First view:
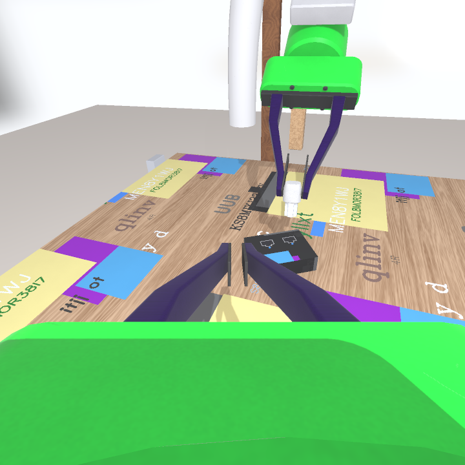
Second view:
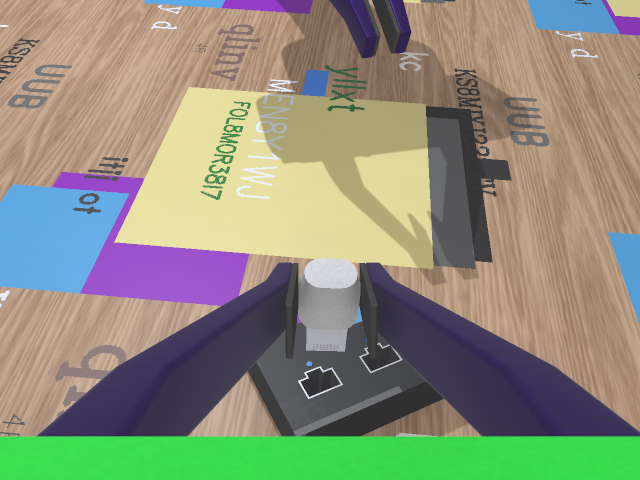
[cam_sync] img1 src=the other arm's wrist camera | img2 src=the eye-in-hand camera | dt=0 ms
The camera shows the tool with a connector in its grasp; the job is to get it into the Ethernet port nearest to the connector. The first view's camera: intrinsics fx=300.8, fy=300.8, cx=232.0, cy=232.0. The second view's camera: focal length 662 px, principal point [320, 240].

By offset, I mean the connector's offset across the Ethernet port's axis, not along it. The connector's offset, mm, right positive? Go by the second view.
1 mm
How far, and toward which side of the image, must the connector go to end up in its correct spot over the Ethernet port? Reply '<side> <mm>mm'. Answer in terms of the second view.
left 1mm
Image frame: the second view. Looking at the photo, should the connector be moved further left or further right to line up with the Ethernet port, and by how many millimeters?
Further left, 1 mm
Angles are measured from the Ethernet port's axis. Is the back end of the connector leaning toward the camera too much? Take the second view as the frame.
Yes
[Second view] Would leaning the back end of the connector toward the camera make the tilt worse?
Yes
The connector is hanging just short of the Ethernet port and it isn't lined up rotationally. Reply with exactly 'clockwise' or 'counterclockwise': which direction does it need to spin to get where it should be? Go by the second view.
counterclockwise
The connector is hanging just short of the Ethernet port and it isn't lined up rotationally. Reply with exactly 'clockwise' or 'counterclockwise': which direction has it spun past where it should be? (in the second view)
clockwise
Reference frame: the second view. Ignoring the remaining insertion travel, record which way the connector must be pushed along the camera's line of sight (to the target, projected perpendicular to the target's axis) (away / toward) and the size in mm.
Away, 4 mm
